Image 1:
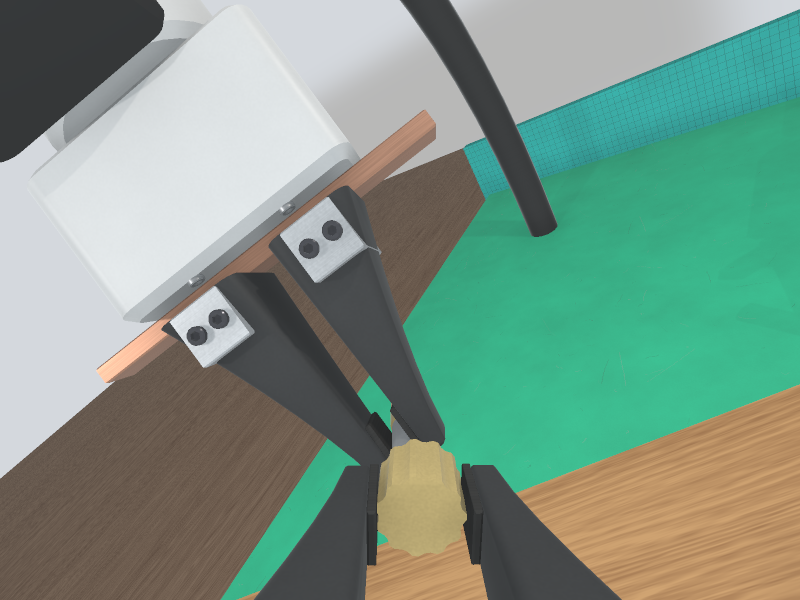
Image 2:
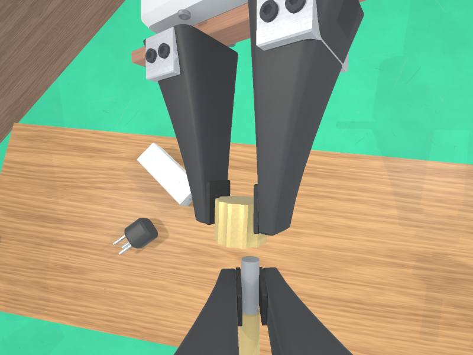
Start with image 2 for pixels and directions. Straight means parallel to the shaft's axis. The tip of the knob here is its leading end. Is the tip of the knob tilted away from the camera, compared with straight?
Yes
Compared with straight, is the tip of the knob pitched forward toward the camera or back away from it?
The tip is pitched back away from the camera.
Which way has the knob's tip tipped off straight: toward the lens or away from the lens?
Away from the lens, by 2°.
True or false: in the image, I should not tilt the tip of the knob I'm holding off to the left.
True
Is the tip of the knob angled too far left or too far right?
Too far left
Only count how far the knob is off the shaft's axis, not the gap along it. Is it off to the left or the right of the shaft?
left
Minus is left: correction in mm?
4.3 mm
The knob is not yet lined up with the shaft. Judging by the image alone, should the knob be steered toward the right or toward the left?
Toward the right
